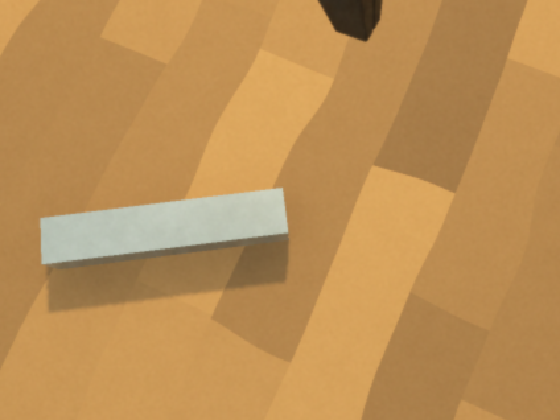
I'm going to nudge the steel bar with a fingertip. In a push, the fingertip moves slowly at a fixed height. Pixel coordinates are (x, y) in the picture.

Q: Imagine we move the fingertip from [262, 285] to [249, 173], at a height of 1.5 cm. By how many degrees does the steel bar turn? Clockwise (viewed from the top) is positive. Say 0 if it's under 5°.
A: -33
